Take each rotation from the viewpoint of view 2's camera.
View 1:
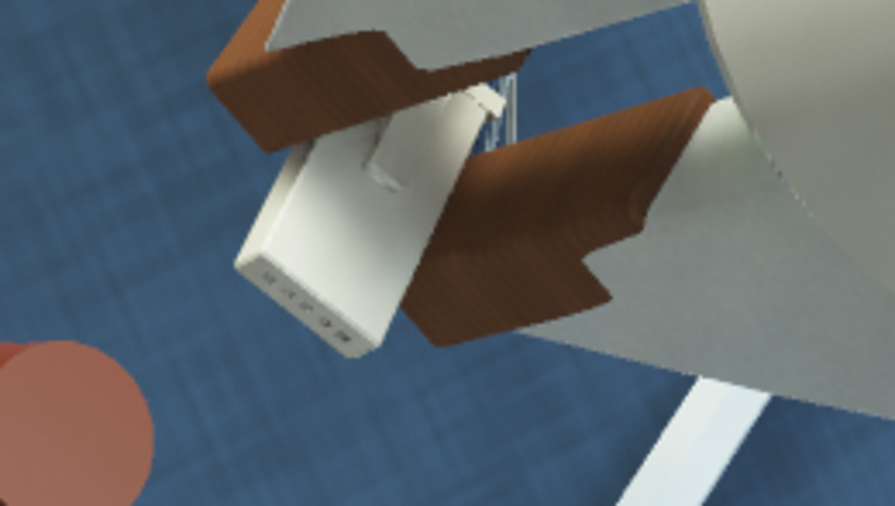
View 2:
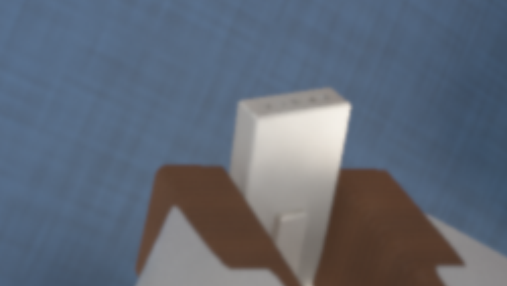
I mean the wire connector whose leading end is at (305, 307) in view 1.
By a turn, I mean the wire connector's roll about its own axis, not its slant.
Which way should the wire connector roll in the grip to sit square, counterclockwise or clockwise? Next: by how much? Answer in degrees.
clockwise, 8°
